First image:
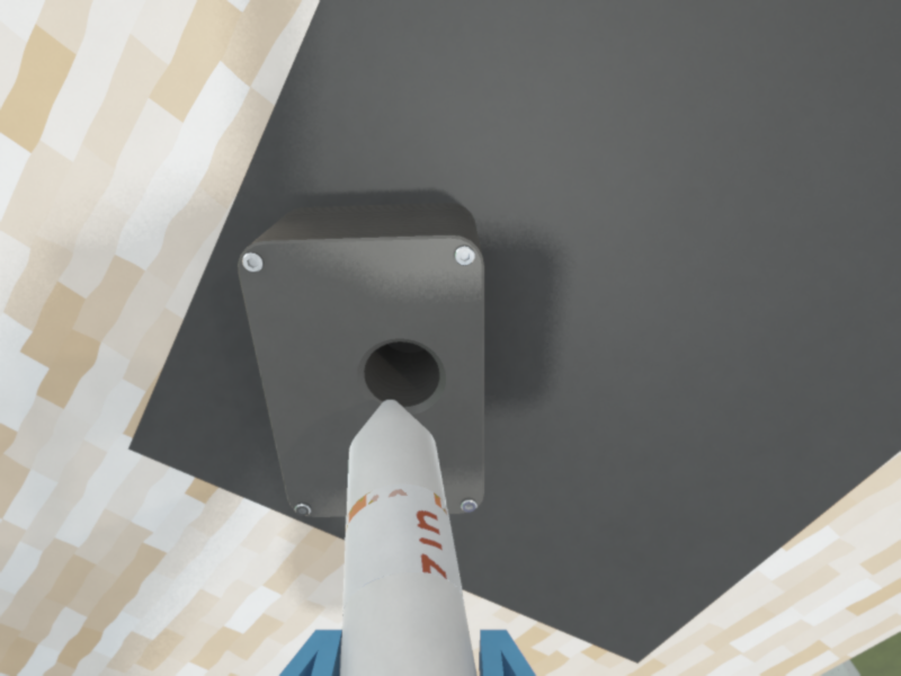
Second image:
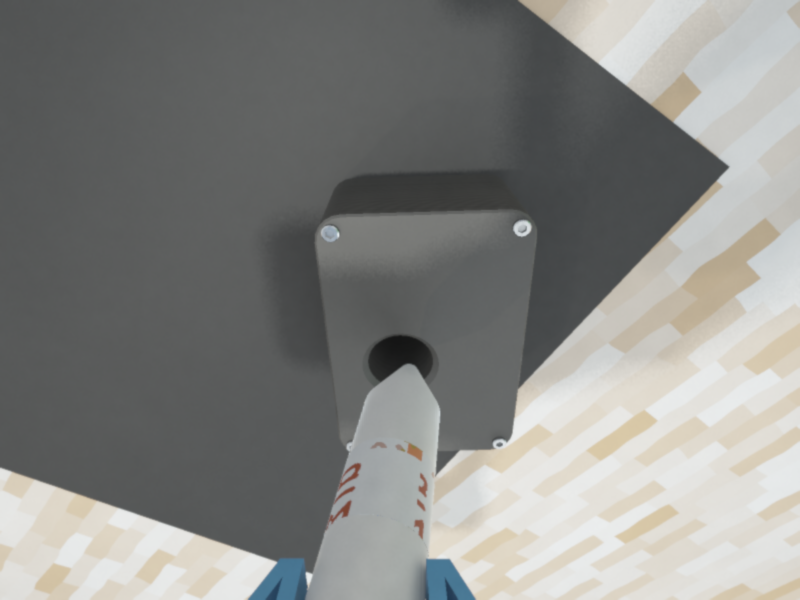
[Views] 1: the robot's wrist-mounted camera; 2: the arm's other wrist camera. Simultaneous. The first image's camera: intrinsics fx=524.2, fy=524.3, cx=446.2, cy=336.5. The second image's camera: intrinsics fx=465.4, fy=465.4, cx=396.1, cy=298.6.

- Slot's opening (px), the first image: (401, 378)
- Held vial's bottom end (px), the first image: (390, 407)
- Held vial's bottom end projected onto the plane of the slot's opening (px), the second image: (408, 355)
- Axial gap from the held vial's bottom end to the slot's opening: 9.2 mm
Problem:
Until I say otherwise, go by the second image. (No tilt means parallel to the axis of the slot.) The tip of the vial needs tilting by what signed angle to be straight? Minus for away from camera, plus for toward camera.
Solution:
+2°
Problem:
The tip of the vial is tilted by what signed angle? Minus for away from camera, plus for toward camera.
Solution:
-2°
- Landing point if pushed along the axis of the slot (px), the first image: (392, 391)
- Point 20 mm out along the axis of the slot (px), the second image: (400, 402)
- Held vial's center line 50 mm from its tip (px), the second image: (387, 488)
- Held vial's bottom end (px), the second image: (409, 371)
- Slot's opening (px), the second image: (400, 365)
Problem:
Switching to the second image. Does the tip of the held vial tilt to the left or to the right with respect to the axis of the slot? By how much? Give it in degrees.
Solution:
Right, 8°
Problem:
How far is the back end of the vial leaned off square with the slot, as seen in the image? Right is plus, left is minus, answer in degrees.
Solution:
-8°
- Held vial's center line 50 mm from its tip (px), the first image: (399, 542)
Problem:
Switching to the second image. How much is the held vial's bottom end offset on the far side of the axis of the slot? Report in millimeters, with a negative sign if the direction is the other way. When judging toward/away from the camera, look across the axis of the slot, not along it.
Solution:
-4.6
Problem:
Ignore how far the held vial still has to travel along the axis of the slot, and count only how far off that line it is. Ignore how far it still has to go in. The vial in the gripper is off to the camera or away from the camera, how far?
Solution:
To the camera, 4.6 mm.
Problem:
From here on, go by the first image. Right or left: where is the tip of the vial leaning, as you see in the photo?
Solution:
left
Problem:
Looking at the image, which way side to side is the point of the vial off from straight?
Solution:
Left
